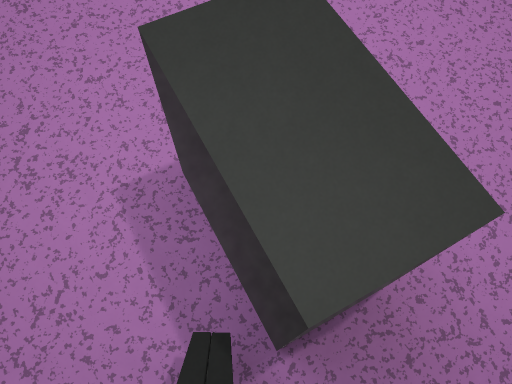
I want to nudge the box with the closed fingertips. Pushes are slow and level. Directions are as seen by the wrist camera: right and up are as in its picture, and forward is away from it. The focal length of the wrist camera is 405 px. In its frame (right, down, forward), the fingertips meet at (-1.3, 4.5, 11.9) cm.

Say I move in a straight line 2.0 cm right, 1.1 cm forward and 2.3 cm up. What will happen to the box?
It slides, and turns counterclockwise by about 15° (seen from above).
